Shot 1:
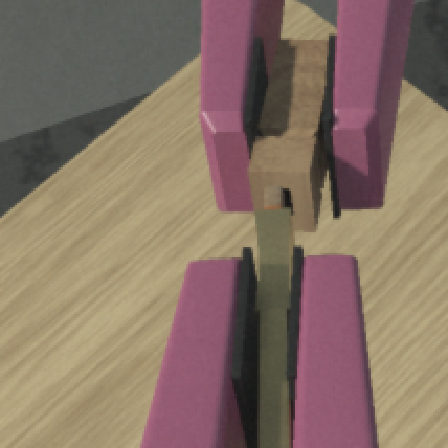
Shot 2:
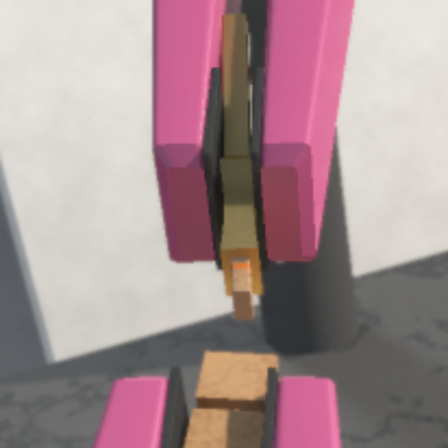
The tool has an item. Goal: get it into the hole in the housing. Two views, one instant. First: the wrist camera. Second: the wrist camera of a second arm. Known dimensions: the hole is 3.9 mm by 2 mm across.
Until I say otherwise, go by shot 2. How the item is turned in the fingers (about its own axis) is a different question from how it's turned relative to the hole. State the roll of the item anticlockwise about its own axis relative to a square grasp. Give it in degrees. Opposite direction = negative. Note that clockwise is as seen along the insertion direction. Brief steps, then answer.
Across its tip, its midline runs from (232, 306) to (252, 305)
Square in the fingers, that would run from (232, 306) to (252, 305)
So it's rolled about 0°
So: 0
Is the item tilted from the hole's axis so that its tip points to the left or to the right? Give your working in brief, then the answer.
Tip at (242, 305)
30 mm back along its center line: (238, 109)
If it were straight, that would be at (282, 112)
The difference has a component of 43.9 px to the left
At about 9.77 px/mm, that's 43.9 / 9.77 = 4.5 mm
Its rear end leans asin(4.5 / 30) = 9° that way, so its tip points to the right
So: right
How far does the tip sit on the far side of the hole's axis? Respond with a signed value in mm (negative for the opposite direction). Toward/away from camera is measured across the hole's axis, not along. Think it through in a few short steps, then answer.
Shot 2: tip at (242, 305), hole at (245, 386)
Shot 1: tip at (275, 199), hole at (282, 202)
Let g be the gap along the axis, d the offset away from shot 2's camera, and s the offset to the right in shot 2
s ≈ -1.6 mm
In shot 2 it looks 7.0 mm out along the axis: 0.72 g - 0.69 d - 0.01 s = 7.0
In shot 1 it looks -0.1 mm out along the axis: 0.68 g + 0.65 d + 0.34 s = -0.1
Solving: g = 5.2 mm, d = -4.7 mm
So: -4.7
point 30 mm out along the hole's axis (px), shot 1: (235, 432)
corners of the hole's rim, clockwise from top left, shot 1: (270, 187), (290, 188), (294, 216), (275, 216)
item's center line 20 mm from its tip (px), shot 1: (277, 351)
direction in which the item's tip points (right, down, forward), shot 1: [-0.08, -0.76, 0.65]
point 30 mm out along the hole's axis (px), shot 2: (284, 182)
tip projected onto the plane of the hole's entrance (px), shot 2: (234, 345)
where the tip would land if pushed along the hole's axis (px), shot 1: (282, 165)
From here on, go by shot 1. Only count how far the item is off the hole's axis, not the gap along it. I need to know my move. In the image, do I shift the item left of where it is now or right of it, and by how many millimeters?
Right of it, 0.8 mm
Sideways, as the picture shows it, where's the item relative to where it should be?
Too far left
